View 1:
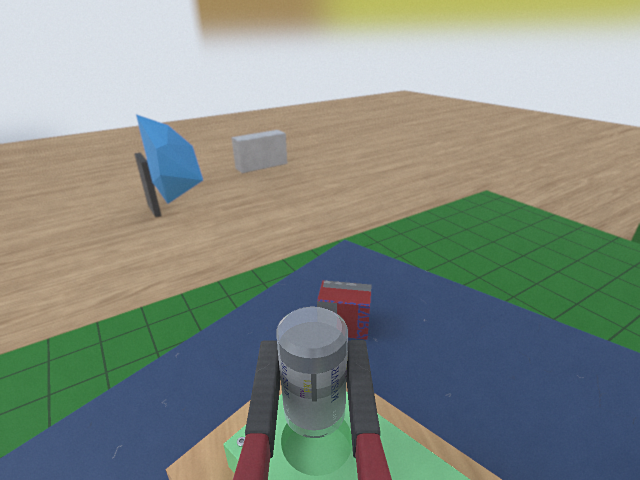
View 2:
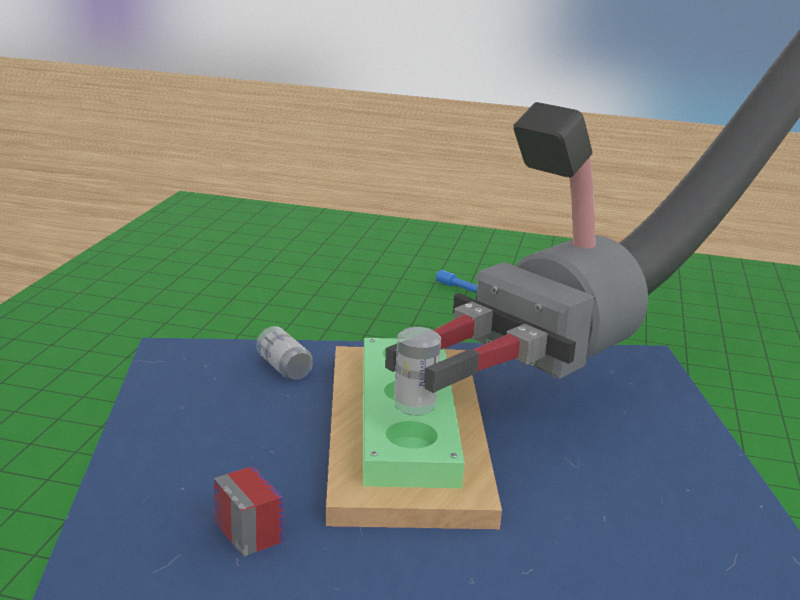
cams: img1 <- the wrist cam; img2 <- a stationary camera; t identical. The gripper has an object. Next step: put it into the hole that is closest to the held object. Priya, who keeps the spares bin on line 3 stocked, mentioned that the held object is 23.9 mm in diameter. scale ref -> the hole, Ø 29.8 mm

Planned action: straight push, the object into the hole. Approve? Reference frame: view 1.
Yes. It's lined up and straight, so push it straight in.
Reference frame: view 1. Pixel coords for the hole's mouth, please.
x=316, y=438
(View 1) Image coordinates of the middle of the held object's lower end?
x=314, y=412
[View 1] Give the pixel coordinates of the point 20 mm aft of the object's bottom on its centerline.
x=313, y=377
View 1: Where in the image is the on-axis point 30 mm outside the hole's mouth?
x=315, y=390
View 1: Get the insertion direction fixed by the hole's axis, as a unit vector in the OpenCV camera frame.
[0.02, 0.86, 0.50]
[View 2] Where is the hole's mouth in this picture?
x=411, y=434
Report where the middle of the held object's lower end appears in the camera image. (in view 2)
x=414, y=406
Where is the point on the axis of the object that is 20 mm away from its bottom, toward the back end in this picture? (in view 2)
x=416, y=375
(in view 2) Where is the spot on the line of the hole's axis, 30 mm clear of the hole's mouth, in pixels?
x=414, y=388
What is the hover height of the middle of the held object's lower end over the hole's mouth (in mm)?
18
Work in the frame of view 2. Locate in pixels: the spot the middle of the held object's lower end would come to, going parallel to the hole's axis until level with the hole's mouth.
x=412, y=434
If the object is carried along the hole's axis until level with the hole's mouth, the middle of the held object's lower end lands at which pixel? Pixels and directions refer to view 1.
x=315, y=439
